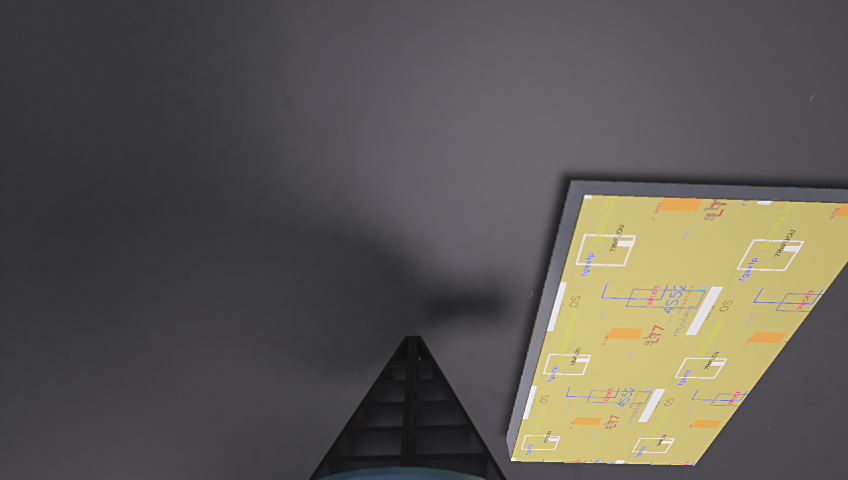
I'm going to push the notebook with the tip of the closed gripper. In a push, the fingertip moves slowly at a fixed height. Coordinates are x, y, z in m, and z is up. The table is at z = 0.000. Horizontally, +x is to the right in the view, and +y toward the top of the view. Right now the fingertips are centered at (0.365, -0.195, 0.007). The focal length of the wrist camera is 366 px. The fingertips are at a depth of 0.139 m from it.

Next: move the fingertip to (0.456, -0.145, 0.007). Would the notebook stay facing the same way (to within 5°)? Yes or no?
No

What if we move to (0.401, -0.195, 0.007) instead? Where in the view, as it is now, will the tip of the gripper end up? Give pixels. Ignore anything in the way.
(507, 345)
